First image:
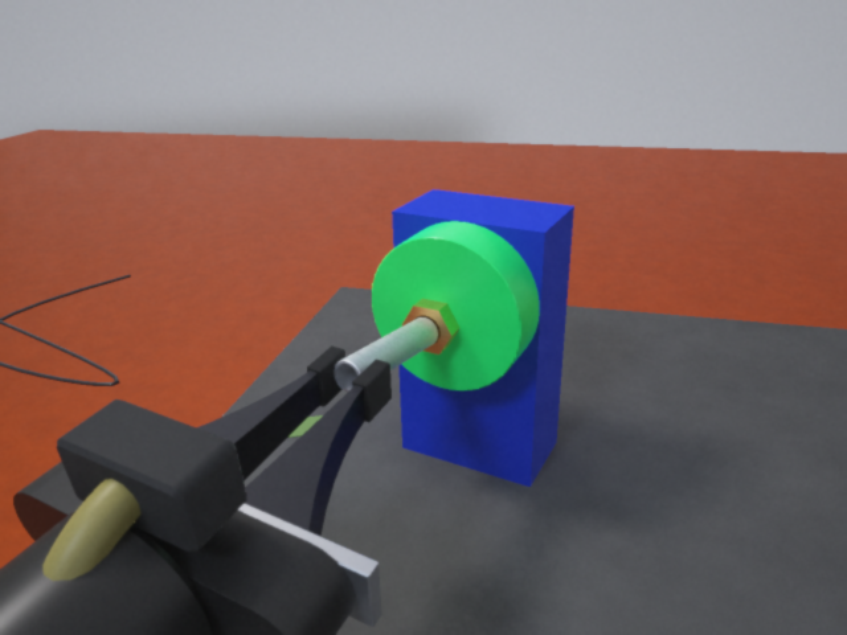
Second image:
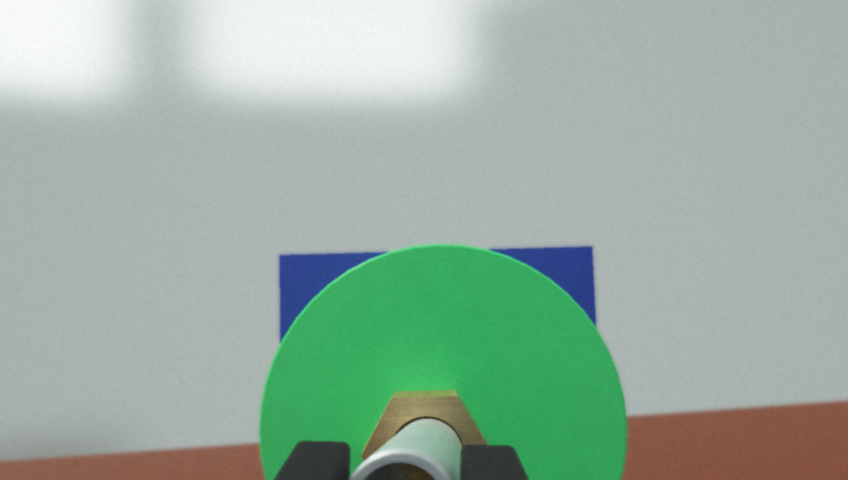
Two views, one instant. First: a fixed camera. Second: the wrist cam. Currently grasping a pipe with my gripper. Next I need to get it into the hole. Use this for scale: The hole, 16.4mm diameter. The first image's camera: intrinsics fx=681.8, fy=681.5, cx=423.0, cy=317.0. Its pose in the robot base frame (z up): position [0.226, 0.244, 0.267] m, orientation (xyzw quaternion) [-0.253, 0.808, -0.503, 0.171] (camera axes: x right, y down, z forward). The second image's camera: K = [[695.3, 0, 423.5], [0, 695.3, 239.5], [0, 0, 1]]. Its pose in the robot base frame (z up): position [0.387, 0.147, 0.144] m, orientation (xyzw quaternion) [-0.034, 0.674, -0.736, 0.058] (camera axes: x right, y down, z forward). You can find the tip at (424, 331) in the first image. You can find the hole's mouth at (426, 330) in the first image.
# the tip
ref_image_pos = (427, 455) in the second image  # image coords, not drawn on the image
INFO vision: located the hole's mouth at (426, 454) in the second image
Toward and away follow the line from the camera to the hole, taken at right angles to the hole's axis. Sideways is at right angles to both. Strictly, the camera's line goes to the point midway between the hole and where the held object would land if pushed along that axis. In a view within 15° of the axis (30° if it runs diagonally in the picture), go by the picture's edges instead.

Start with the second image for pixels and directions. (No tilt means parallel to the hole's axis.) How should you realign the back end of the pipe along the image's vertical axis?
Tilt it down

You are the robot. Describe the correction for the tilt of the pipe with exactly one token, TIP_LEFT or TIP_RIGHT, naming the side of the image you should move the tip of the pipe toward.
TIP_LEFT

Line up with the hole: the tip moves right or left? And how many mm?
left, 0.2 mm

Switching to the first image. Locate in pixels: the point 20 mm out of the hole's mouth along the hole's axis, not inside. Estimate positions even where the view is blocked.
(407, 347)

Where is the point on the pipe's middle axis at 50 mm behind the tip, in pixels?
(366, 365)

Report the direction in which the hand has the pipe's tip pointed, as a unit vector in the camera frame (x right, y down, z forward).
[0.52, -0.29, 0.81]

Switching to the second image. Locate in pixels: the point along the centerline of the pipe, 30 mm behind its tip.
(418, 474)

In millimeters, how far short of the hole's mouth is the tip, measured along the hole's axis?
2.1 mm

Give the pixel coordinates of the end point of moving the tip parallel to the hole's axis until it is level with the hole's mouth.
(427, 453)

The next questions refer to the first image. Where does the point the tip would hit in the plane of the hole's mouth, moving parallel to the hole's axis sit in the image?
(426, 329)

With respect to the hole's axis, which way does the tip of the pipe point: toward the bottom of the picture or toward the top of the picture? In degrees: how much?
down, 7 degrees

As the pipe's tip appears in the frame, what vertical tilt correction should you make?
Tip tilted up
